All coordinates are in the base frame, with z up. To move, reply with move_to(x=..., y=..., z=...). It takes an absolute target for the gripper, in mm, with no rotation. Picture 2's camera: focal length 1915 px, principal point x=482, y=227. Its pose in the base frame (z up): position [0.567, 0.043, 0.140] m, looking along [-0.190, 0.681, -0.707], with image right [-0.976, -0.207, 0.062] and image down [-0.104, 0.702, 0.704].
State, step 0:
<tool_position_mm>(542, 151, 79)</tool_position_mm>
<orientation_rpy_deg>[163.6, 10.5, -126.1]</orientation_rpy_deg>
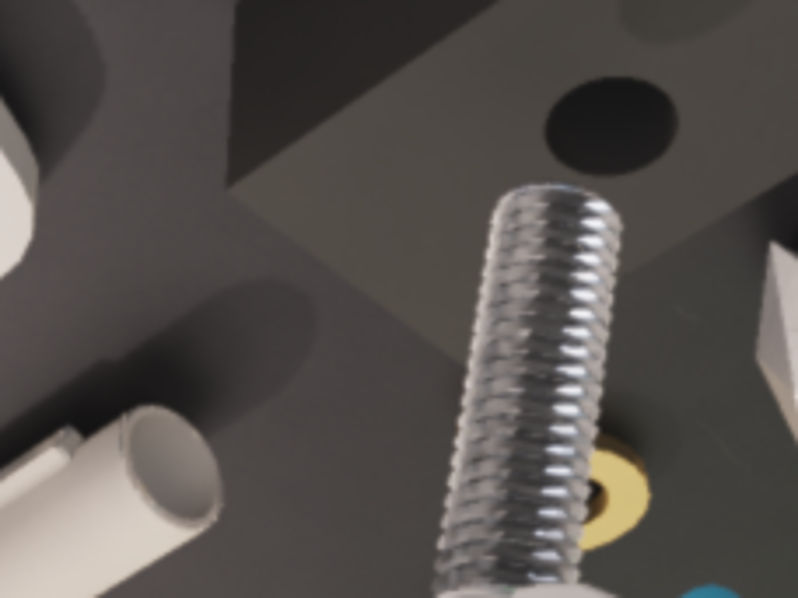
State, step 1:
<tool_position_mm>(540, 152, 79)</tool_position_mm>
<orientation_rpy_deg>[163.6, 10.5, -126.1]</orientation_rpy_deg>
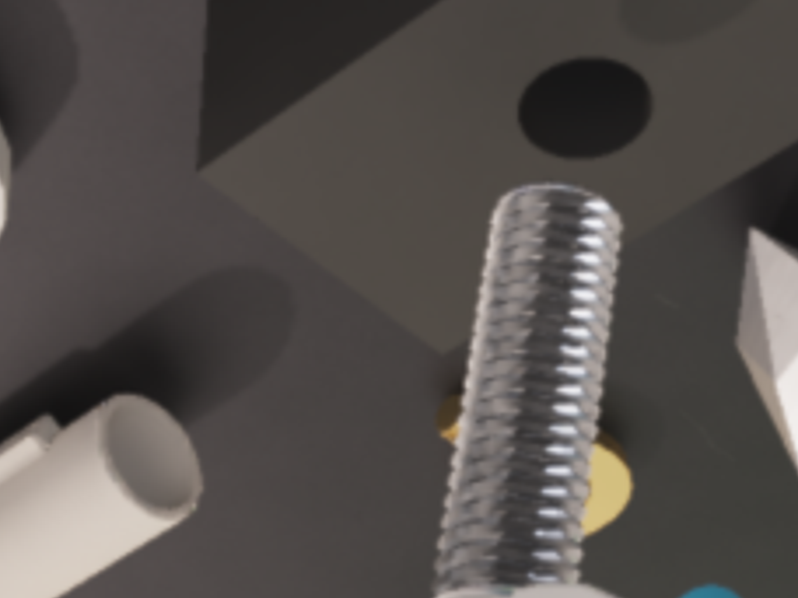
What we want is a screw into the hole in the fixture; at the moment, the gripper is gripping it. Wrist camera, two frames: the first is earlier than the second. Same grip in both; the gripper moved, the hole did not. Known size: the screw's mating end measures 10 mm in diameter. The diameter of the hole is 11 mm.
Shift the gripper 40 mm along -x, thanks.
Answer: move_to(x=500, y=152, z=79)
